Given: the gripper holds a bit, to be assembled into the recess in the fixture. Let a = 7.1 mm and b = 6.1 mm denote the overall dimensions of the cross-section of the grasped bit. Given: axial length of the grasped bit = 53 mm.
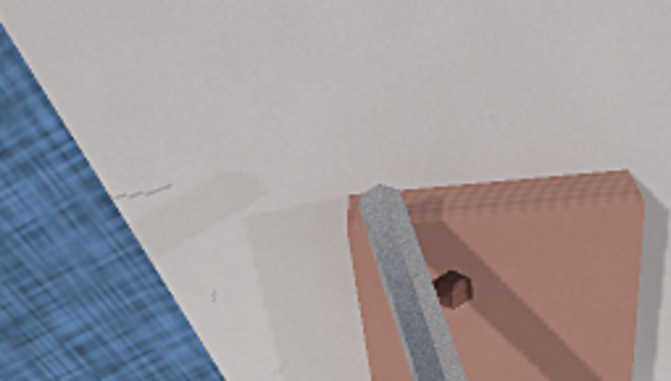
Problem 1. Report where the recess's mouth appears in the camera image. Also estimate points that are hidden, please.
(452, 290)

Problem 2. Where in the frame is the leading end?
(378, 200)

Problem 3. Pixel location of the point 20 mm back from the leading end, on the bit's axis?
(412, 300)

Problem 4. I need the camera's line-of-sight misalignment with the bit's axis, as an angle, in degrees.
45

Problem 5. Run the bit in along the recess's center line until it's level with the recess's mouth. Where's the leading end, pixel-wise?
(378, 190)

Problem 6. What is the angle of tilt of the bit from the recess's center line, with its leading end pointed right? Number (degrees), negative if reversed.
-12

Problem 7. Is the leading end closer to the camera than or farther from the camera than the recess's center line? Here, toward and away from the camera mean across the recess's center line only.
Closer

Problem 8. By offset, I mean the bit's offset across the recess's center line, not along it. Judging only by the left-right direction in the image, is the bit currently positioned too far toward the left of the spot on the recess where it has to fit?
Yes

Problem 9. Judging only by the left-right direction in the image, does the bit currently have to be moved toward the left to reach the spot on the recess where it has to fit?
No

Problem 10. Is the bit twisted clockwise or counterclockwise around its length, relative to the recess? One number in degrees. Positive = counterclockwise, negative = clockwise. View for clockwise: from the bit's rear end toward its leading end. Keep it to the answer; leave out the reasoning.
-4

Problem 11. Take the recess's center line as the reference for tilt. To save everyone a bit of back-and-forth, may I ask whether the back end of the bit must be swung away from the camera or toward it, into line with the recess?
Toward

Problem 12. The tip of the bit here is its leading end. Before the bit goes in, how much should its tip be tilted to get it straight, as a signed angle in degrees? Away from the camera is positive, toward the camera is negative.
+20°
